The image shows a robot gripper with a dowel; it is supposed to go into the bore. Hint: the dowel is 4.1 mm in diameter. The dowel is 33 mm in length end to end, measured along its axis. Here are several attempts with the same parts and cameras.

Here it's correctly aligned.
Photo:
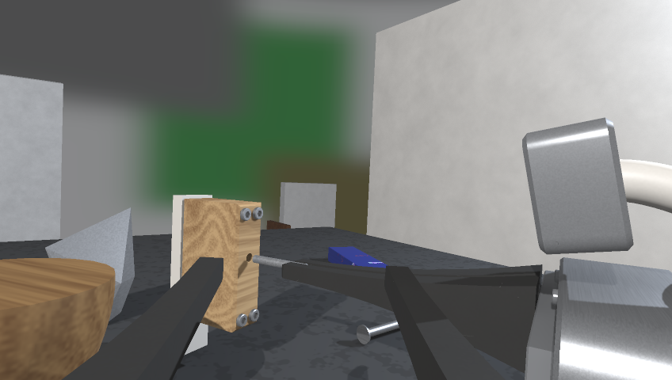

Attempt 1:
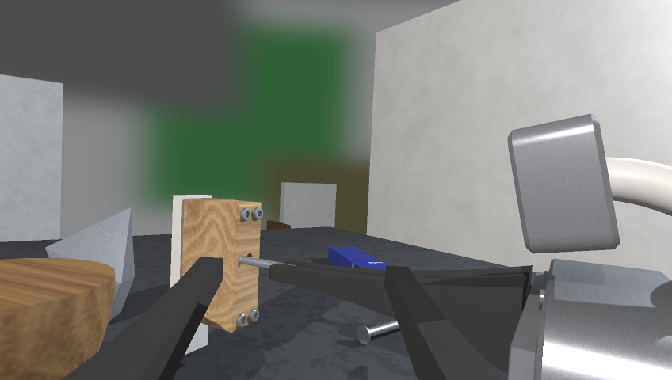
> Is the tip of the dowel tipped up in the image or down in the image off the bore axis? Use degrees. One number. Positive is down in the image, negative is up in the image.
-0.2

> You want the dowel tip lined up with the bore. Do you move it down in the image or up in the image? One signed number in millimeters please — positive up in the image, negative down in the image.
1.6

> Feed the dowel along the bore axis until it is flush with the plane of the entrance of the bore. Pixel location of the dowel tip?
[241, 259]

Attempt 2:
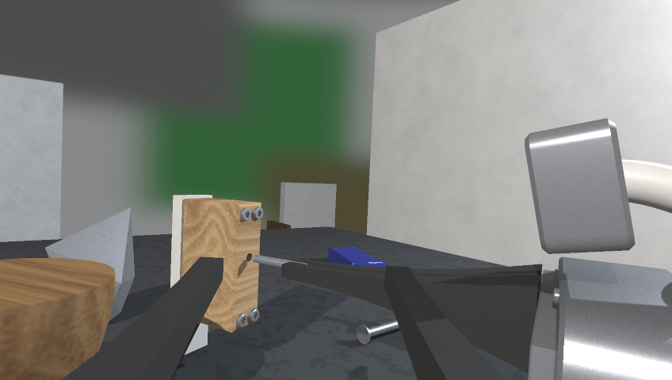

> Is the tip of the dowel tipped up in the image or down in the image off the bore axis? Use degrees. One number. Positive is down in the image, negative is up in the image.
0.1

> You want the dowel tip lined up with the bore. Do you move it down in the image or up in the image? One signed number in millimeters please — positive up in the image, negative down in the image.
-0.2

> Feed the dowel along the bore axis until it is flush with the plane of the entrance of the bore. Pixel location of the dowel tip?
[249, 257]

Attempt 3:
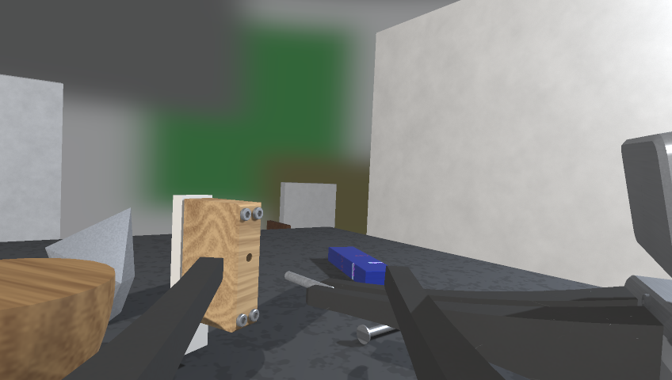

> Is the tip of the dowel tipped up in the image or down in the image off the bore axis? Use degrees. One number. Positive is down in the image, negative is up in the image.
-5.1

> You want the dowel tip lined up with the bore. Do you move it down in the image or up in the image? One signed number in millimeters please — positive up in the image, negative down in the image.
4.9

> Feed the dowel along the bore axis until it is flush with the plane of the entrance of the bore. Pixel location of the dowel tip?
[235, 264]

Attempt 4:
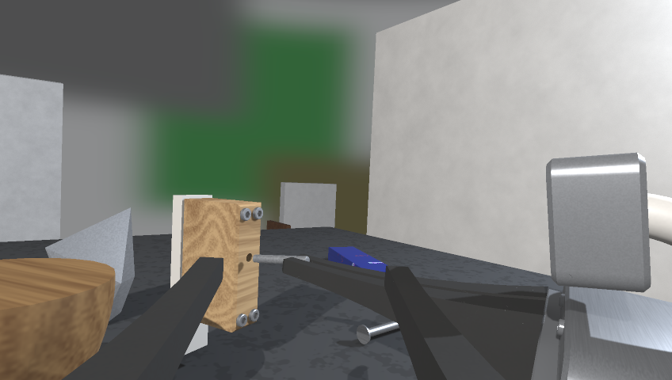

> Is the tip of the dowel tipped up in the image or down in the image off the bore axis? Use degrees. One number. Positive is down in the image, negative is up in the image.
6.1

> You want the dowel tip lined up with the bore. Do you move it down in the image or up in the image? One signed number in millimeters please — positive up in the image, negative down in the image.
-0.2

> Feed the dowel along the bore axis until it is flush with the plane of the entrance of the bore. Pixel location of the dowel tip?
[247, 257]

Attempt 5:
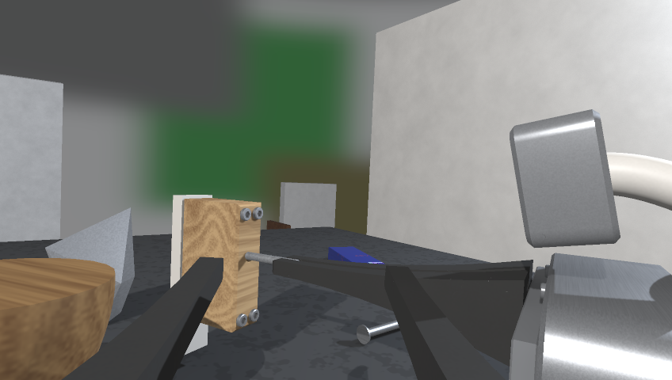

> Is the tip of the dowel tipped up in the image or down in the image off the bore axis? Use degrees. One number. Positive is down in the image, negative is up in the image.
0.6

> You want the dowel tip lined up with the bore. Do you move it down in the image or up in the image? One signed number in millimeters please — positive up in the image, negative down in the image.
-0.9

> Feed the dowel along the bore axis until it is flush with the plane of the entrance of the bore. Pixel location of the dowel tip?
[246, 255]

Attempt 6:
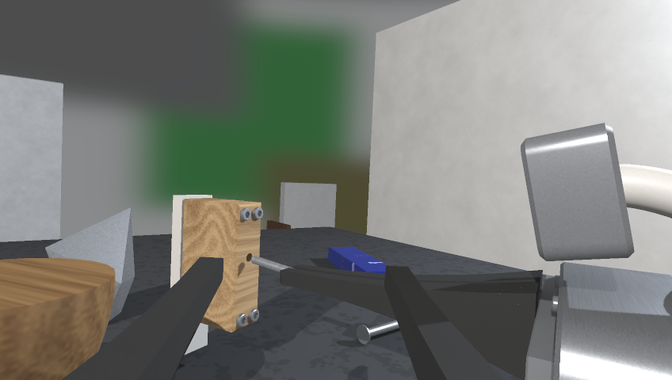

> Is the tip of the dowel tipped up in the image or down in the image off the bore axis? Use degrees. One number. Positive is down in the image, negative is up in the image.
-6.1

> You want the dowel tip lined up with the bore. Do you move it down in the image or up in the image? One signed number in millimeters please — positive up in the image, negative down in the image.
0.4

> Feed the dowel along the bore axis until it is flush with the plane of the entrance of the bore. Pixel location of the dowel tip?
[247, 258]

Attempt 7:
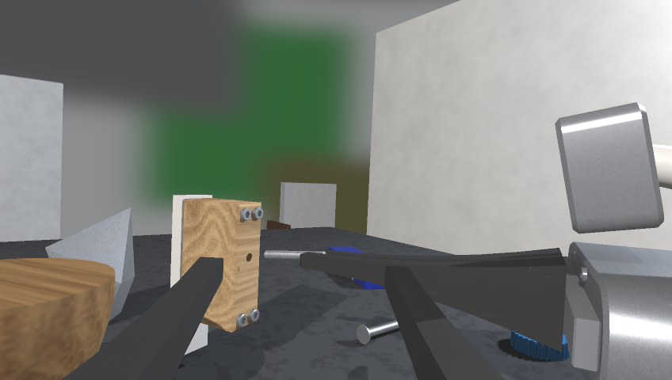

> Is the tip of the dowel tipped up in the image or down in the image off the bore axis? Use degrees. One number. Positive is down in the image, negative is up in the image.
7.5

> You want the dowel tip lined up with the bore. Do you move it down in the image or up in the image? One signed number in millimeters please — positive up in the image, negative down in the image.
-3.2

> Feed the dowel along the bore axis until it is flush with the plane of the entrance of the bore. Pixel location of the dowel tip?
[249, 251]
